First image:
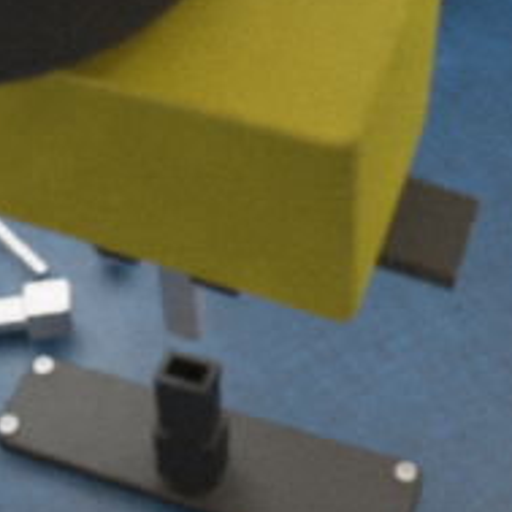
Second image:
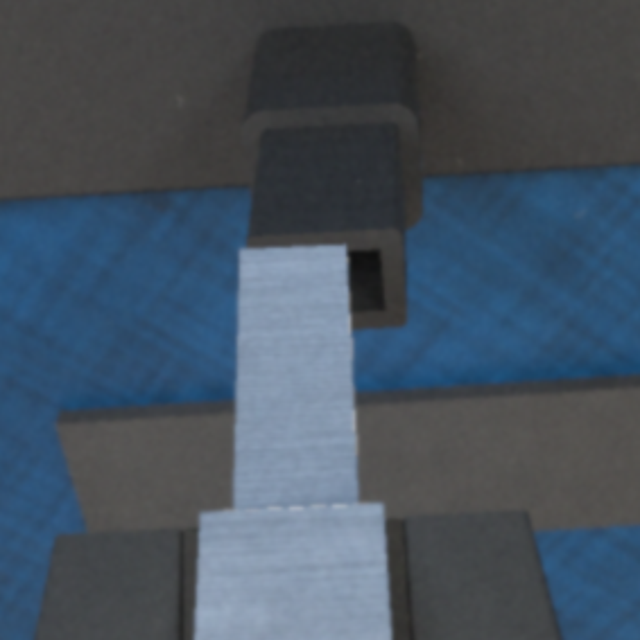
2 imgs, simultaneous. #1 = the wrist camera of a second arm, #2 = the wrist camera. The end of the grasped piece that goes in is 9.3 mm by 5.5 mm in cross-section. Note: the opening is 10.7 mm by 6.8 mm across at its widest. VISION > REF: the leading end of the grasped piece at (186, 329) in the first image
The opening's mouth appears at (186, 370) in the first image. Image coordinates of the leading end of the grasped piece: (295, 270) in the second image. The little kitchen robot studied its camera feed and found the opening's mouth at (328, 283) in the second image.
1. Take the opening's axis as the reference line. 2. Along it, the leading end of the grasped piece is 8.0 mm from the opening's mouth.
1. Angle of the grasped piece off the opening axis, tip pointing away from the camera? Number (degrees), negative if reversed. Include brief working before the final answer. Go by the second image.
If it were straight, the grasped piece would be seen about 31° from end-on
It's seen about 38° from end-on
Its back end leans 38 - 31 = 7° farther from the camera, so its tip points closer to the camera
Final answer: -7

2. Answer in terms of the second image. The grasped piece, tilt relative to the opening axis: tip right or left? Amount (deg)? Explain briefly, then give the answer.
Tip at (295, 270)
30 mm back along its center line: (298, 515)
If it were straight, that would be at (277, 477)
The difference has a component of 23.0 px right
At about 13.16 px/mm, that's 23.0 / 13.16 = 1.7 mm
Its back end leans asin(1.7 / 30) = 3° that way, so its tip points left
Final answer: 3° left

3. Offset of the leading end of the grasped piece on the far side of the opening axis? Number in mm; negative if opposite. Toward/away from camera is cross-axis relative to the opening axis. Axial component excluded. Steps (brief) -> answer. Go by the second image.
The second image: tip at (295, 270), opening at (328, 283)
The first image: tip at (186, 329), opening at (186, 370)
Let g be the gap along the axis, d the offset away from the second image's camera, and s the offset to the right in the second image
s ≈ -3.2 mm
In the second image it looks -0.9 mm out along the axis: 0.52 g + 0.86 d + 0.02 s = -0.9
In the first image it looks 10.2 mm out along the axis: 0.63 g - 0.64 d - 0.44 s = 10.2
Solving: g = 8.0 mm, d = -5.8 mm
Final answer: -5.8

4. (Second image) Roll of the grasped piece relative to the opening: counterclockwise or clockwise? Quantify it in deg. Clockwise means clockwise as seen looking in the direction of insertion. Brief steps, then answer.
Across its tip, its midline runs from (243, 273) to (347, 268)
Matched to the opening, that would run from (243, 274) to (347, 266)
So it's rolled about 2° clockwise
Final answer: 2° clockwise

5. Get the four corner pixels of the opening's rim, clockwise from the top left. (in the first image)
(172, 354), (210, 365), (201, 385), (162, 374)

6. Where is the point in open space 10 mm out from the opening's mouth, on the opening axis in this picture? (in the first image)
(185, 344)

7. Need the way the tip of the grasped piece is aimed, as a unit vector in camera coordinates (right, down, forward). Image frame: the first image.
[0.02, 0.48, 0.88]

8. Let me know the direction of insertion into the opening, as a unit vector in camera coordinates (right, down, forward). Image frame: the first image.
[0.01, 0.60, 0.80]

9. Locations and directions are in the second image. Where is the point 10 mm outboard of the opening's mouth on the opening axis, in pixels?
(325, 340)

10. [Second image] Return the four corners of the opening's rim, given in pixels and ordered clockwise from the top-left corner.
(269, 255), (380, 249), (385, 310), (278, 316)

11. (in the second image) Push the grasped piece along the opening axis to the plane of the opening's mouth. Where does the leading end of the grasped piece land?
(299, 226)

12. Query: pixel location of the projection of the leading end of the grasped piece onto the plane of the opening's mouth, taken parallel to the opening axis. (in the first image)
(188, 350)
